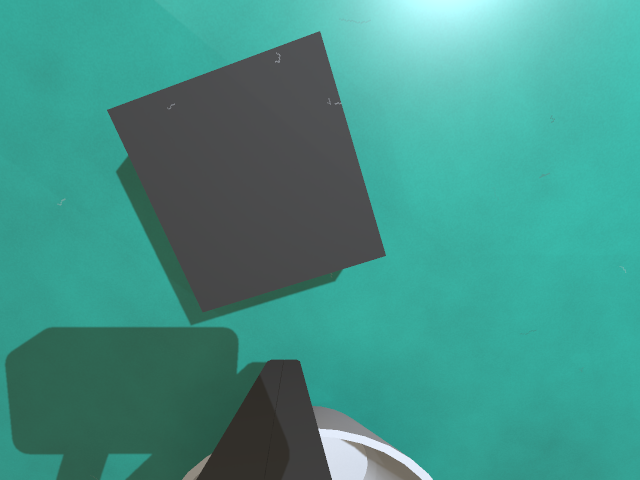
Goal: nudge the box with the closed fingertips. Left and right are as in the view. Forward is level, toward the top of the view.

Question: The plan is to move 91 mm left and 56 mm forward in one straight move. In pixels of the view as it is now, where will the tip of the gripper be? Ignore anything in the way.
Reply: [10, 223]

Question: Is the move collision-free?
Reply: Yes

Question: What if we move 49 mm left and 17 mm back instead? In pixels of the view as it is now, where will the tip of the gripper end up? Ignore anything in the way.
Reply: [161, 400]
